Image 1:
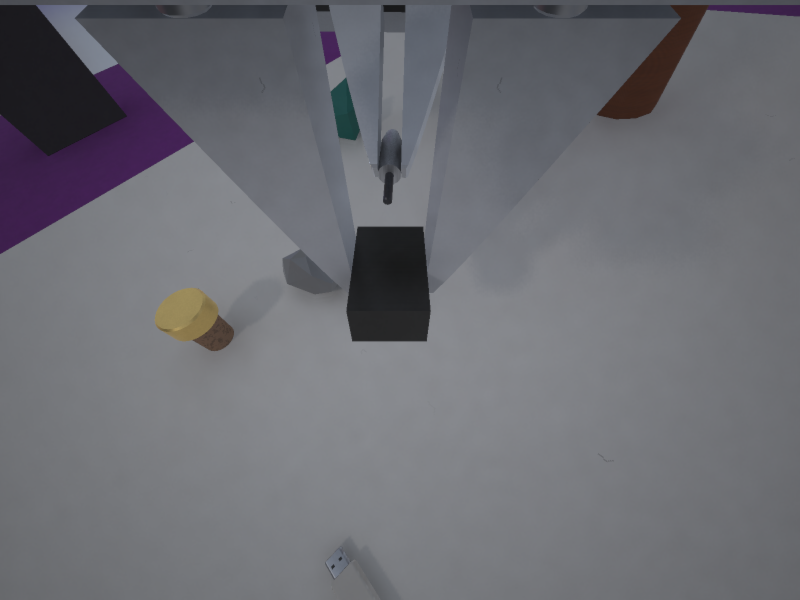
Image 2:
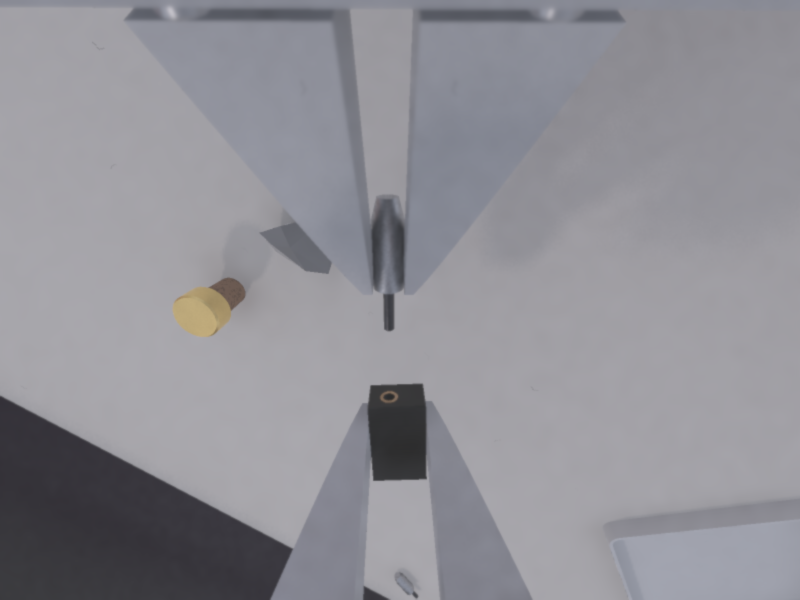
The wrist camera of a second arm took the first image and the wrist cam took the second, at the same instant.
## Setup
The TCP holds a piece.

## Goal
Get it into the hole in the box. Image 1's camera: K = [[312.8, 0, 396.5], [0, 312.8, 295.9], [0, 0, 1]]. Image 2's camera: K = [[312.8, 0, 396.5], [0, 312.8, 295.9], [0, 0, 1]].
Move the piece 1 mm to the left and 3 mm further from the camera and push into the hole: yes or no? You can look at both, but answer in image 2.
No. That move goes the wrong way. Tilt the piece's tail end 9° further from the camera, pivoting on its leading end. Move the piece 1 mm to the left and 3 mm nearer to the camera. Then slide it straight in.
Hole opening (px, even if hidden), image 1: [382, 239]
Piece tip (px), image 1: [387, 202]
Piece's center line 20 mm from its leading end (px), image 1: [389, 172]
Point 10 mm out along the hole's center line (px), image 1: [383, 222]
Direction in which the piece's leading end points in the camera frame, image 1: [-0.04, 0.85, -0.52]
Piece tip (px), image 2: [389, 329]
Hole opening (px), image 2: [389, 396]
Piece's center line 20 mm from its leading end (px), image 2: [388, 281]
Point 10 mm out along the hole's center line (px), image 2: [388, 375]
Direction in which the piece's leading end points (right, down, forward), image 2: [0.00, 0.88, 0.48]
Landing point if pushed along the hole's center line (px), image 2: [392, 392]
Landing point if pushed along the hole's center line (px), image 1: [385, 245]
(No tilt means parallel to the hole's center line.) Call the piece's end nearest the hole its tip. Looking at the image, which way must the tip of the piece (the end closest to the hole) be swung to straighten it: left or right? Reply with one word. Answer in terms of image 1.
right
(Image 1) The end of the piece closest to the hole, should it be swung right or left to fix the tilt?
It should be swung right.
